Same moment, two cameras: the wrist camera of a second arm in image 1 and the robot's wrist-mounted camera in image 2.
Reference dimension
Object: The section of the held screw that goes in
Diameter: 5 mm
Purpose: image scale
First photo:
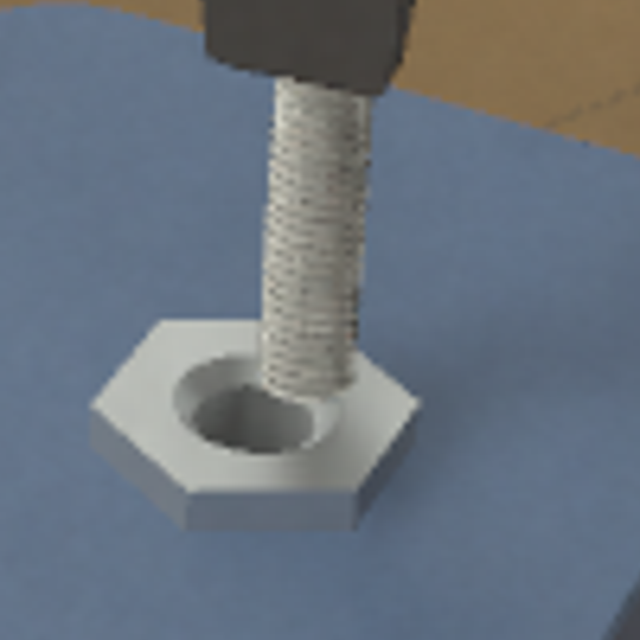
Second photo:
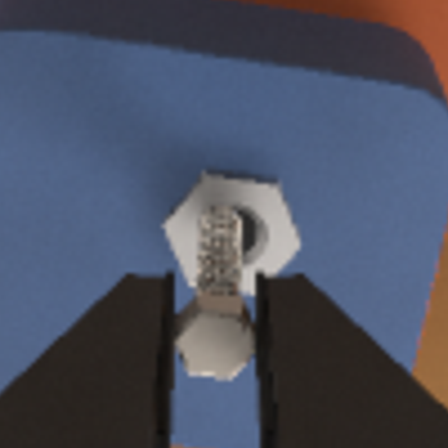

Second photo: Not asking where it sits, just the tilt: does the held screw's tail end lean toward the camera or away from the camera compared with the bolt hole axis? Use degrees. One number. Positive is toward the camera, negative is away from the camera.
-1

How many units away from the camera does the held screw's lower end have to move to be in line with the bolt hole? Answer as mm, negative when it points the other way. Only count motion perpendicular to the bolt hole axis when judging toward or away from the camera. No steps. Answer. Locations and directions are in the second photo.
+2.2

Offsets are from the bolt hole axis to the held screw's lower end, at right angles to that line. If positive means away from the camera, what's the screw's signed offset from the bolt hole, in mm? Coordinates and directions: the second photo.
-2.2 mm
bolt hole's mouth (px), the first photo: (255, 403)
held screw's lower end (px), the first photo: (305, 378)
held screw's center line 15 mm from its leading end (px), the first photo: (322, 125)
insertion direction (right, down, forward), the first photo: [-0.03, 0.85, 0.53]
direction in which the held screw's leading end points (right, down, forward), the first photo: [-0.01, 0.86, 0.51]
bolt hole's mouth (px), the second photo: (232, 236)
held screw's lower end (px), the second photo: (221, 223)
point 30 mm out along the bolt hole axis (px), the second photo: (232, 354)
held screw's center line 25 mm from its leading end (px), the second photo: (215, 323)
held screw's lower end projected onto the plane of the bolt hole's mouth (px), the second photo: (221, 219)
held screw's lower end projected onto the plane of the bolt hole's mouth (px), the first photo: (304, 397)

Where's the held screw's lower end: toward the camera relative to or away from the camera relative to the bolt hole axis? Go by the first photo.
away

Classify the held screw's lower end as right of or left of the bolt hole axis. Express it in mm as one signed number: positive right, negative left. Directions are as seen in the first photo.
+2.4

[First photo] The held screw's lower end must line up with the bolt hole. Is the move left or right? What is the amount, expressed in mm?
left, 2.4 mm
